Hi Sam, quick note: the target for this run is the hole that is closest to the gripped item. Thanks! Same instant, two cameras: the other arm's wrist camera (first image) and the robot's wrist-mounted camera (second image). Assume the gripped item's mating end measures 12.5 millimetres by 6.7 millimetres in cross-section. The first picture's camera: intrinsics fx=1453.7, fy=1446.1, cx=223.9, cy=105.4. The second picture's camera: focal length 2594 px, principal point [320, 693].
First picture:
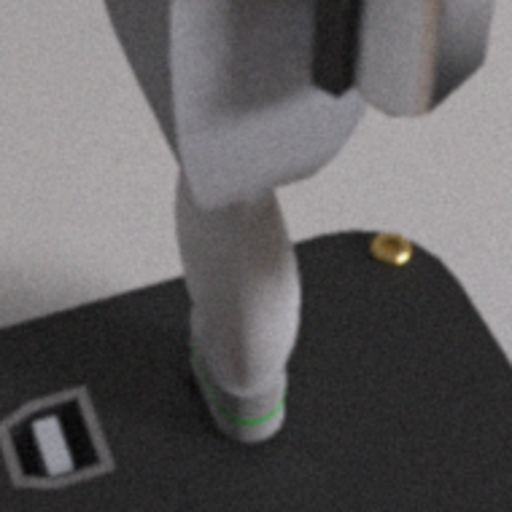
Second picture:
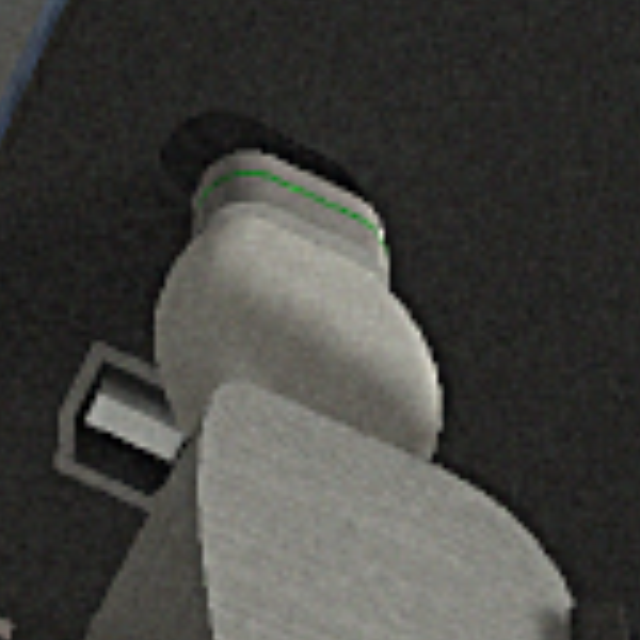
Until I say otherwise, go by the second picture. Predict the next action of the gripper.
Swing the gripped item's tail end 3 degrees closer to the camera, pivoting on its leading end. Shift the gripped item 2 mm left and 1 mm closer to the camera. Then guide it straight in.
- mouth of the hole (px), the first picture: [228, 385]
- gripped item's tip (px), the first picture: [237, 390]
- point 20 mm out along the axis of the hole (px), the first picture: [229, 258]
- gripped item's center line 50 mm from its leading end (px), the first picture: [230, 31]
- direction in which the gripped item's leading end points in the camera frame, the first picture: [0.02, 0.68, 0.74]
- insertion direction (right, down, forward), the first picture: [0.00, 0.72, 0.70]
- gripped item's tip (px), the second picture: [289, 218]
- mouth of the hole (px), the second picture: [259, 195]
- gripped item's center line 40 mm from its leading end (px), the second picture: [306, 522]
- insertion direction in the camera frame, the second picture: [-0.01, -0.49, 0.87]
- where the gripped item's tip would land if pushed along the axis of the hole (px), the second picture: [289, 208]
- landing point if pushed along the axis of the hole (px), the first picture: [237, 401]
